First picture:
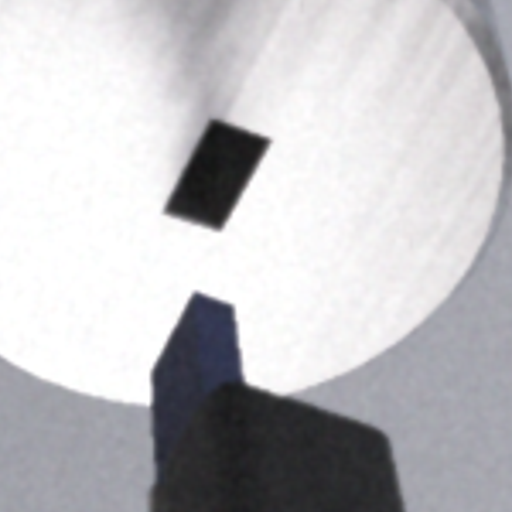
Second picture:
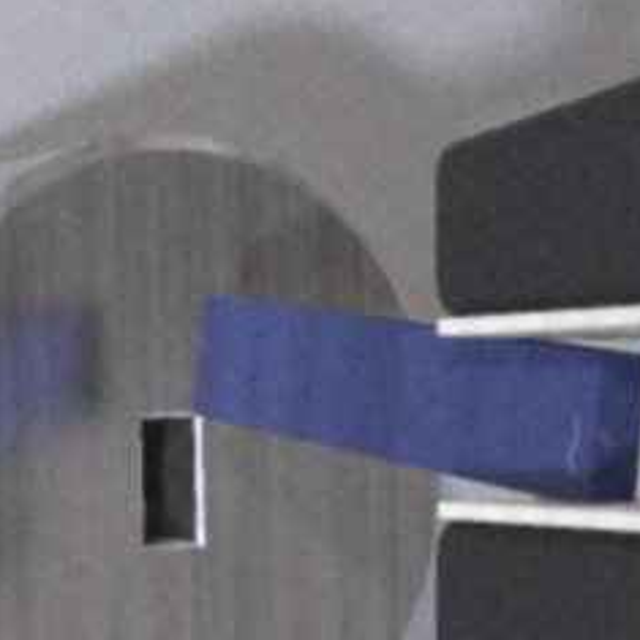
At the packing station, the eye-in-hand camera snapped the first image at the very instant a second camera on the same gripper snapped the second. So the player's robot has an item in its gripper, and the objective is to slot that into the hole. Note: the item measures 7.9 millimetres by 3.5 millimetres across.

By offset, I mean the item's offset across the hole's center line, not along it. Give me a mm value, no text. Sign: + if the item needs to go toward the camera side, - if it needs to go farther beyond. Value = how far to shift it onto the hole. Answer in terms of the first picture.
8.5
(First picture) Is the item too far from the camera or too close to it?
Too far from the camera, by 8.5 mm.
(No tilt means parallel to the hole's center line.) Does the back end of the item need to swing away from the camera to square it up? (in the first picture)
Yes
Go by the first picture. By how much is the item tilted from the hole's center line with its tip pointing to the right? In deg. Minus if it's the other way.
-2
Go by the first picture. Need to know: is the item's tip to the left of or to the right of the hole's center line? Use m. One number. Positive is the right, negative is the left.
-0.0023
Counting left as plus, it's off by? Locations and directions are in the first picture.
2.3 mm
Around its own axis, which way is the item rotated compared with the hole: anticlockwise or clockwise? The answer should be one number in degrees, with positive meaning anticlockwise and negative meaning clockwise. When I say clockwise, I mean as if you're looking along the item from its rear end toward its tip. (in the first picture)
-2
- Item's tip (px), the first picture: [191, 338]
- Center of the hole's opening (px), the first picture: [216, 176]
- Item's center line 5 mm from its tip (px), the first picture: [195, 374]
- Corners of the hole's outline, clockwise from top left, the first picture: [212, 121], [269, 141], [220, 230], [164, 211]
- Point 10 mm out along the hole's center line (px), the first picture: [220, 259]
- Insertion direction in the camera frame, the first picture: [0.00, -0.59, 0.81]
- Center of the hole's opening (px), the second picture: [171, 480]
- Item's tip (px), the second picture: [217, 355]
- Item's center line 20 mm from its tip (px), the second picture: [415, 392]
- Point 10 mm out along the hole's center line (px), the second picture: [252, 484]
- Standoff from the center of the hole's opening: 0.0085 m
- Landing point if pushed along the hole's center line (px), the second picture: [150, 359]
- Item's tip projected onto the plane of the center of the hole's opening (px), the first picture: [189, 266]
